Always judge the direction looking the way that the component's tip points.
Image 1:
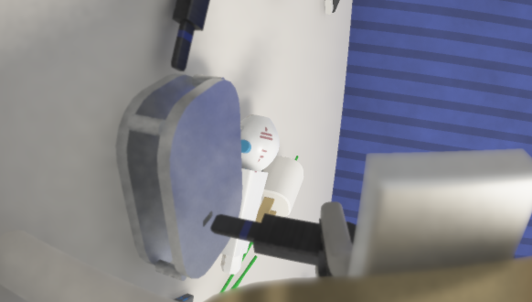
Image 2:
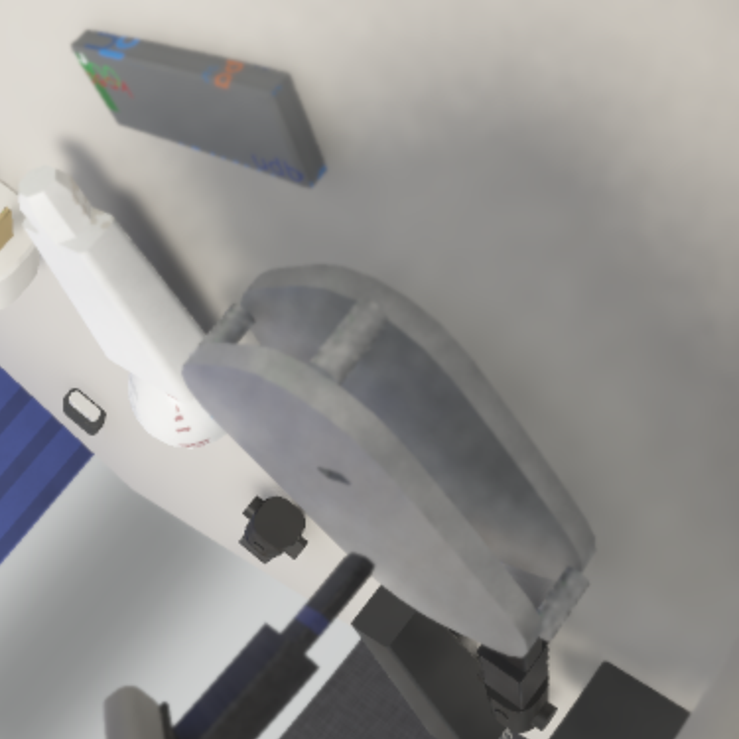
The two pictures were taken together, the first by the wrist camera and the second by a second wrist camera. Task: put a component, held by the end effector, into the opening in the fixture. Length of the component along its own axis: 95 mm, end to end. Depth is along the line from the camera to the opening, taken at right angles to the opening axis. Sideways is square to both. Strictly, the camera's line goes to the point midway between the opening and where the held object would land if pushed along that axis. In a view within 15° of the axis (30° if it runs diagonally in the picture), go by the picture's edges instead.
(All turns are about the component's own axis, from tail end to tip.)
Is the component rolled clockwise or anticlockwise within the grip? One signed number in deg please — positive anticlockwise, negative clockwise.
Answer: 13
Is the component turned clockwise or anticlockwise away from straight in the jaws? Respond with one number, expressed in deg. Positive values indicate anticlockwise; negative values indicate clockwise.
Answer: 13
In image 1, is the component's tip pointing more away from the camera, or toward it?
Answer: Away
